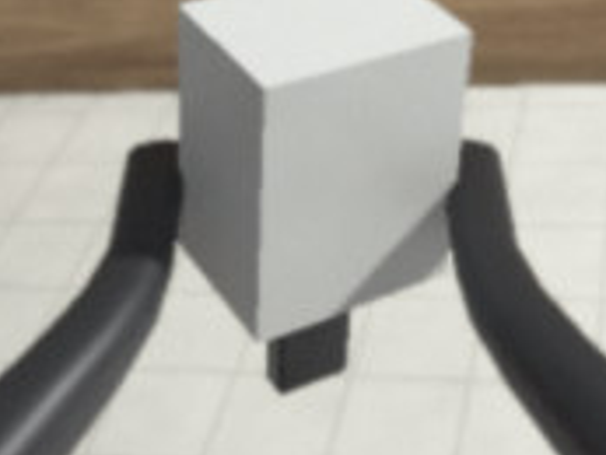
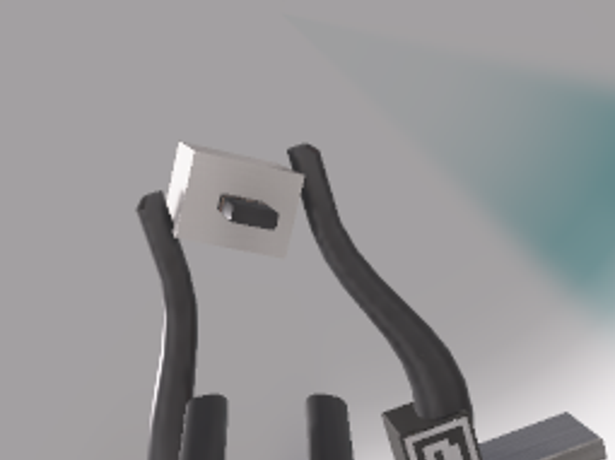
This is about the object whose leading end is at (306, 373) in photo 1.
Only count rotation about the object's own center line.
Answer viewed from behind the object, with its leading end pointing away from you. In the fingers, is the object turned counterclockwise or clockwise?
counterclockwise
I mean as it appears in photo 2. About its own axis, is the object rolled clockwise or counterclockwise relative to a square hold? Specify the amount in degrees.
clockwise, 30.5 deg
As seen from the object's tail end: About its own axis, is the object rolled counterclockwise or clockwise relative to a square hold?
counterclockwise
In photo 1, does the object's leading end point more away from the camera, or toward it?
away
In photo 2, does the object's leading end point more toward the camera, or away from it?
toward
